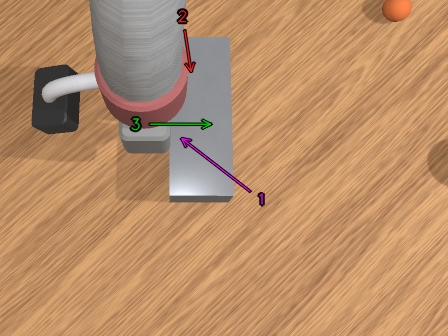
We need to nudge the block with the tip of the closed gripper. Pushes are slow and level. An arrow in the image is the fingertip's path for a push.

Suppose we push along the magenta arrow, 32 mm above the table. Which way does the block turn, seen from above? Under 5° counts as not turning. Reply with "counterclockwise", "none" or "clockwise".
clockwise
